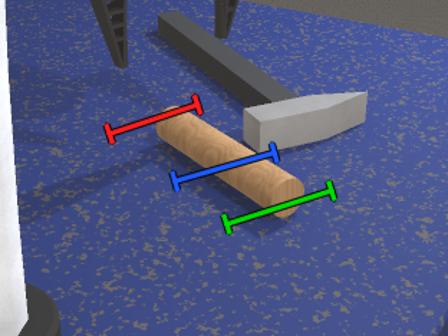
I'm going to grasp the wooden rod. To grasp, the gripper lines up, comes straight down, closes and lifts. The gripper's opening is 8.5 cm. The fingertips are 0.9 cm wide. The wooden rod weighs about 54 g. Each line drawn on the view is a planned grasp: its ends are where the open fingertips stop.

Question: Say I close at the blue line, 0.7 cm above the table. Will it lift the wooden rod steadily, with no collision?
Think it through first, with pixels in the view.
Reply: Open fingertips: (174, 181) and (274, 152)
Way in: clear.
The fingers overlap it by 2.1 cm from their tips.
Width at the pads: 2.8 cm
Once gripped, the pads press on it head-on.
Weight: about 54 g
Center of mass: (225, 157), 0.1 cm horizontally from the middle of where it's gripped
The pads can hold that.
Answer: Yes
